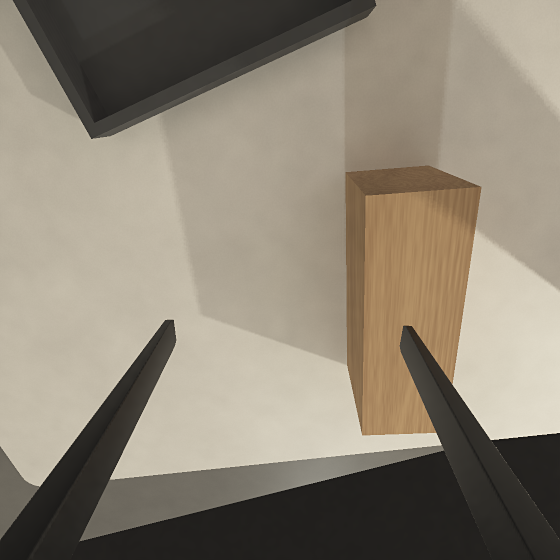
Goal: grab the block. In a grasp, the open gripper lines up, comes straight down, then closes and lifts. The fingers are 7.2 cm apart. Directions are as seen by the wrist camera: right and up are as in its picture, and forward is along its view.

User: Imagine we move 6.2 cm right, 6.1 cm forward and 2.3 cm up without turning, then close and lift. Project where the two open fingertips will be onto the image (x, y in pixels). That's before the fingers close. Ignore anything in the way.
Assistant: [337, 265] and [486, 268]

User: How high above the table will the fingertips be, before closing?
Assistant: 6.2 cm

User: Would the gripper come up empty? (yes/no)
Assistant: no
